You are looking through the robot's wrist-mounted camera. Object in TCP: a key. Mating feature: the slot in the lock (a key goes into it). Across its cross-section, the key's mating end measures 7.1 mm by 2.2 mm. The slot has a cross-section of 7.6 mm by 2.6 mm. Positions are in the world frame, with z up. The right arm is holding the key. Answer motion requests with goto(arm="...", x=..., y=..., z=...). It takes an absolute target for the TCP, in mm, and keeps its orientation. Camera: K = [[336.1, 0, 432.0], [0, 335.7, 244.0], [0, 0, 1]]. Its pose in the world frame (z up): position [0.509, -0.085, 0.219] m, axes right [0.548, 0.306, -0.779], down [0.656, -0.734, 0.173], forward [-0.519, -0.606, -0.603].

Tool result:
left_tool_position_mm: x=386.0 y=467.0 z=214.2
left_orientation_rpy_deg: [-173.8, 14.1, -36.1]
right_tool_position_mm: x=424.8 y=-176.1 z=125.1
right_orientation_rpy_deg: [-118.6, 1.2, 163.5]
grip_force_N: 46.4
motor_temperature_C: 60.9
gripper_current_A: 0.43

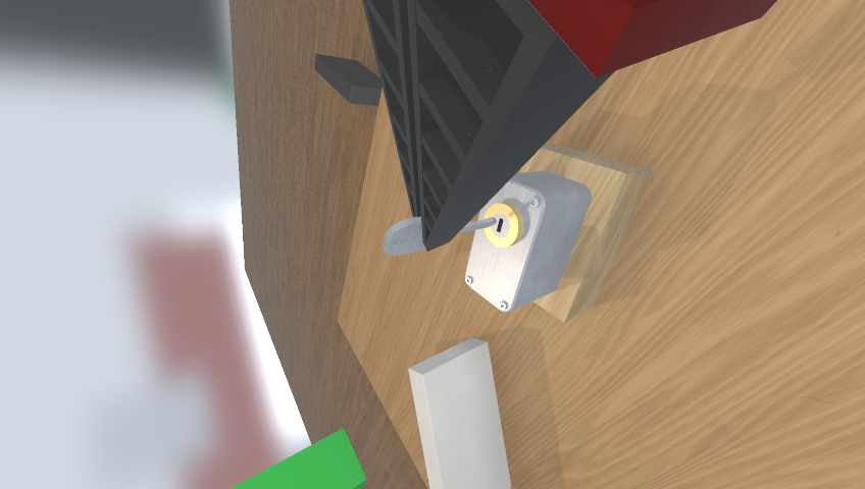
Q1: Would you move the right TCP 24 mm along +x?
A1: goto(arm="right", x=448.8, y=-176.1, z=125.1)
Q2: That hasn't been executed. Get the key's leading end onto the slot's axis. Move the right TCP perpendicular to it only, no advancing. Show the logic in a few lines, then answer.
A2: Now at x=424.8 y=-176.1 z=125.1
Move by x=-0.1 y=-4.1 z=0.0
x: 424.8 - 0.1 = 424.7
y: -176.1 - 4.1 = -180.2
z: 125.1 + 0.0 = 125.1
=> goto(arm="right", x=424.7, y=-180.2, z=125.1)
